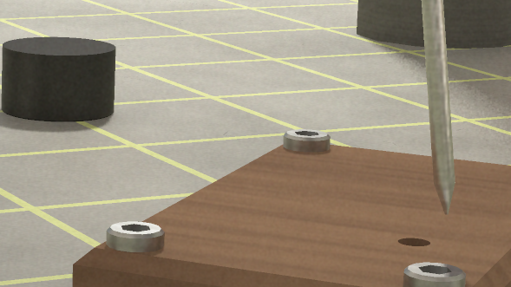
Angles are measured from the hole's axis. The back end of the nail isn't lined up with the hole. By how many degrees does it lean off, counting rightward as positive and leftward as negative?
-7°
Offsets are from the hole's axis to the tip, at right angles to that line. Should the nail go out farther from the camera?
Yes
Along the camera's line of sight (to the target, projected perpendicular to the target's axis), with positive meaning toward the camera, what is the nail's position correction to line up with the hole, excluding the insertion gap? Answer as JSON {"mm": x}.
{"mm": -5.5}
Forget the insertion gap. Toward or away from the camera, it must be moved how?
Away from the camera
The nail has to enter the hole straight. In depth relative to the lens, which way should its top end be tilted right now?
Toward the lens
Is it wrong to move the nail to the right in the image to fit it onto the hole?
Yes
